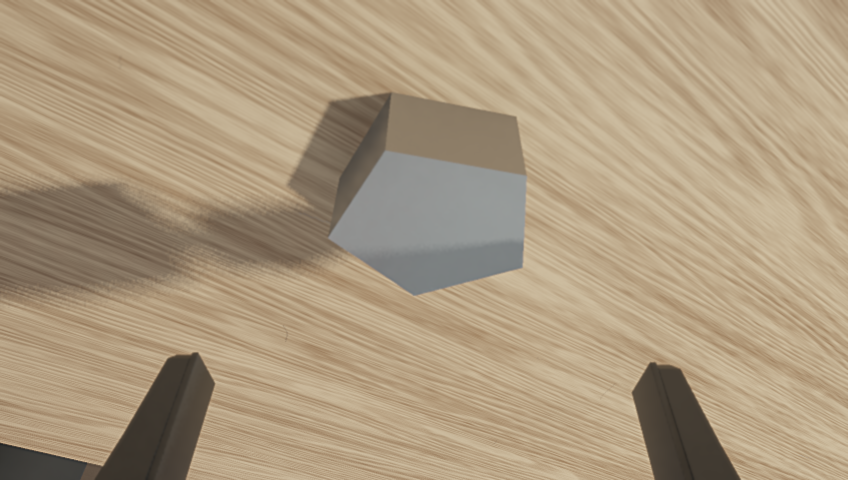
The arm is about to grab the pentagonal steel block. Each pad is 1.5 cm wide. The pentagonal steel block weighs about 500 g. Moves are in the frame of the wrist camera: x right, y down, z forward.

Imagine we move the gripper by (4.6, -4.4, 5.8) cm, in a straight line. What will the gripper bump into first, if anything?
The pentagonal steel block
